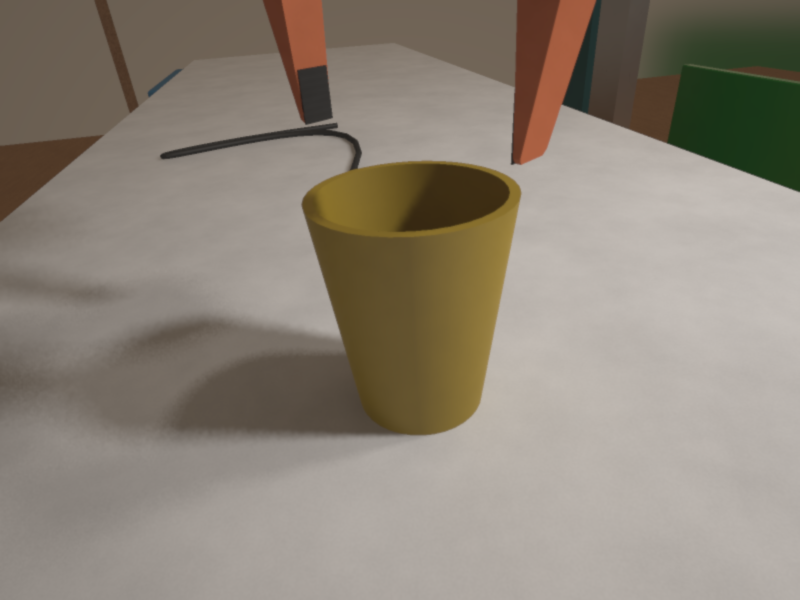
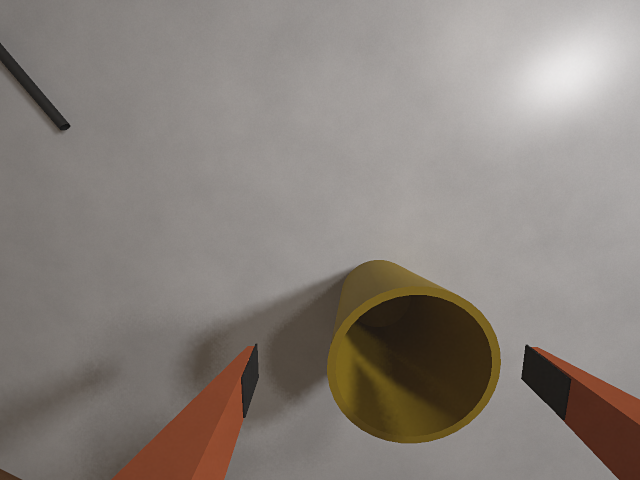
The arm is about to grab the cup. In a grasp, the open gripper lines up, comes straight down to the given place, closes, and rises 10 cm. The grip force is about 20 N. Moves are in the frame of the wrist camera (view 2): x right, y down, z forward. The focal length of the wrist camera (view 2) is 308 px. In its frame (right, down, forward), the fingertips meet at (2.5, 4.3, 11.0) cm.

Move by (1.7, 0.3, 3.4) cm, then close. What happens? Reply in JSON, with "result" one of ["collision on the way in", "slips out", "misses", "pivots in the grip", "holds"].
{"result": "holds"}

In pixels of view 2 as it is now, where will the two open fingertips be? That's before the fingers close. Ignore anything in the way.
(309, 338) and (511, 339)

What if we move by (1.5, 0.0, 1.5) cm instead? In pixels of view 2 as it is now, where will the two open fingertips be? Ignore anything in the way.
(302, 346) and (535, 347)
